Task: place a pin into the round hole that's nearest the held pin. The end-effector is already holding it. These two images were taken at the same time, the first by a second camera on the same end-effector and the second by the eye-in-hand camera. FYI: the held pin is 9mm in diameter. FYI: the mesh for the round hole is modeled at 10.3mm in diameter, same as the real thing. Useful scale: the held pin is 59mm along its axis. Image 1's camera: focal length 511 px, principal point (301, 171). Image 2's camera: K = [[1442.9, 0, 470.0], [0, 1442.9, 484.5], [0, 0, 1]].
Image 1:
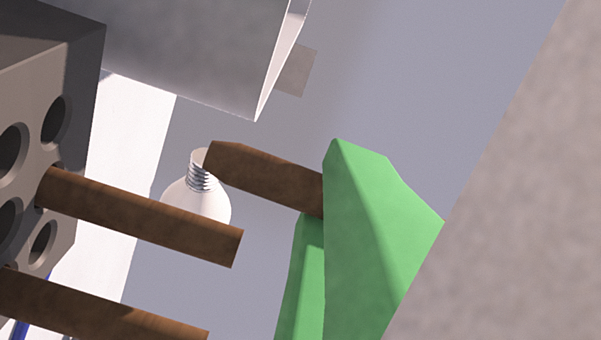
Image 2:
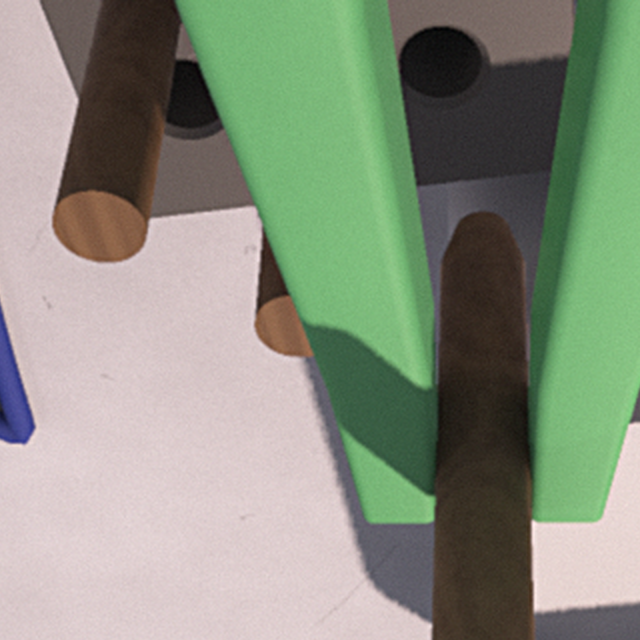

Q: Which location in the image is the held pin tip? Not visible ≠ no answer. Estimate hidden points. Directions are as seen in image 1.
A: (207, 154)
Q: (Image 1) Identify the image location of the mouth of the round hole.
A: (57, 122)
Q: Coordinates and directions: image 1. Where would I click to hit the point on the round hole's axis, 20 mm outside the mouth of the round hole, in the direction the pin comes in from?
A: (152, 154)
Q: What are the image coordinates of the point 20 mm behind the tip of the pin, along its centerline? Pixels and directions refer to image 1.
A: (299, 188)
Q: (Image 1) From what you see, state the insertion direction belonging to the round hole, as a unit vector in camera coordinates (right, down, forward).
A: [-0.94, -0.32, -0.06]
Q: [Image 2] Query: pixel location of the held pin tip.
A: (482, 232)
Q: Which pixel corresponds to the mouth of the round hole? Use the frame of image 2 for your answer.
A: (440, 67)
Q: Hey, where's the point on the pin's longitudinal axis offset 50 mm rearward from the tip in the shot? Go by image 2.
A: (483, 622)
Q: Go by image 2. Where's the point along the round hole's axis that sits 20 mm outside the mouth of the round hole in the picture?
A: (444, 171)
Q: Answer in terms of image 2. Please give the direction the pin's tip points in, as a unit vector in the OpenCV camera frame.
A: [0.00, -0.79, 0.61]
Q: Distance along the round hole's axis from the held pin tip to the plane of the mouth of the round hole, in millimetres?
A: 30.5 mm
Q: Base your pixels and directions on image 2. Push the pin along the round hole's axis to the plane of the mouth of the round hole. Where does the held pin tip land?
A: (472, 66)
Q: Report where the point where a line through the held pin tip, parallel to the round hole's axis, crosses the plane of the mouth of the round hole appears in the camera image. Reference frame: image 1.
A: (60, 104)
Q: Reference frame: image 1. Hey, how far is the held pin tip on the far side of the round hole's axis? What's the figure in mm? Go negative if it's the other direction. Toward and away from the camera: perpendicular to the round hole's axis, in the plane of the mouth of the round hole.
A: -1.5
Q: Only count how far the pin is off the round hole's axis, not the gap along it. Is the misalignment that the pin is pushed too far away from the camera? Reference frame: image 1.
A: No
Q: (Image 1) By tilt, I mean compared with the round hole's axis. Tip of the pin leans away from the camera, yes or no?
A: No
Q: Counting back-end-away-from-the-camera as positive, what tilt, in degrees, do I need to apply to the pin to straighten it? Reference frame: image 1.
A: -2 degrees
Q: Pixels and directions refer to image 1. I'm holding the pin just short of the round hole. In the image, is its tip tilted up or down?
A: Up
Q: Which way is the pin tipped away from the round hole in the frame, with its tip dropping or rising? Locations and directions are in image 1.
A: rising
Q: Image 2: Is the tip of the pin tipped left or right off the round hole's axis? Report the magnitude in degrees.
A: Right, 2 degrees
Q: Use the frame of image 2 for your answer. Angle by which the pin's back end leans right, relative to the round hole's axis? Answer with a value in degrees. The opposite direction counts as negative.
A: -2
